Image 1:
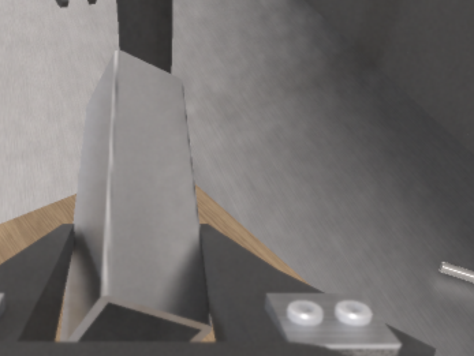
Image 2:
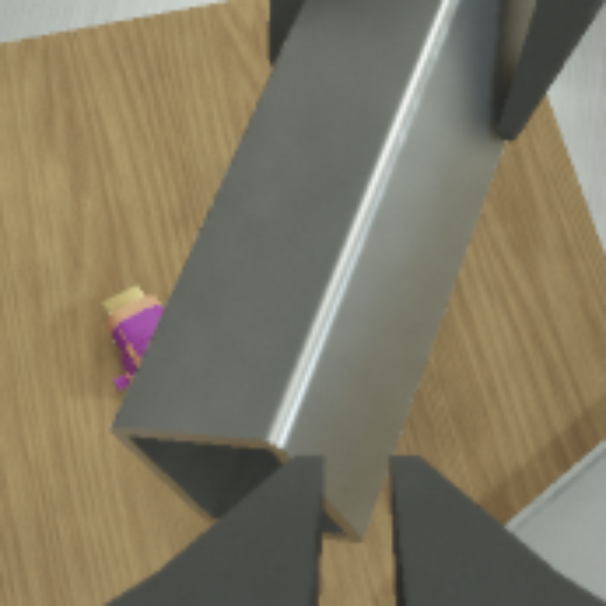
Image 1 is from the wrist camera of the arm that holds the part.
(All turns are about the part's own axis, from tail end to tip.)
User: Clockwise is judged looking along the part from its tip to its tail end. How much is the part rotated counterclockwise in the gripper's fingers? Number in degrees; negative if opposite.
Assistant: 27

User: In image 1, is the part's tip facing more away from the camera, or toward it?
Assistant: away
